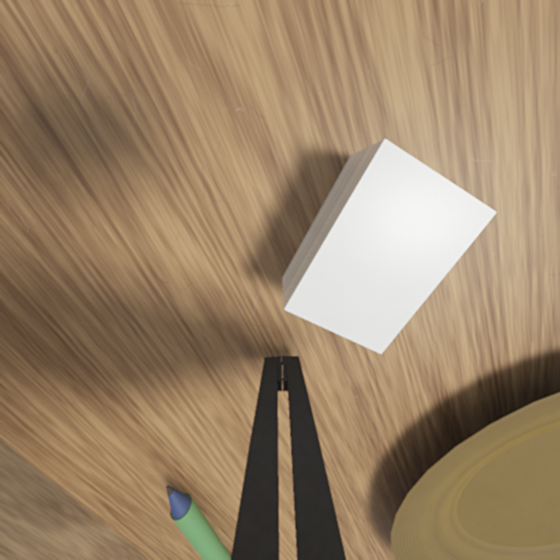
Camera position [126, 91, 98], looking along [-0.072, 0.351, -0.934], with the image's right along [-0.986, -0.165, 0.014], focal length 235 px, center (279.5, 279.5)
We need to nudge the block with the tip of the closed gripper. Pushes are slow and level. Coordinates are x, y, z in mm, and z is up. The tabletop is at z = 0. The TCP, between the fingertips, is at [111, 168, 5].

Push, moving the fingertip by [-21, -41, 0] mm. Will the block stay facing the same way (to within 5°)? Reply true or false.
false
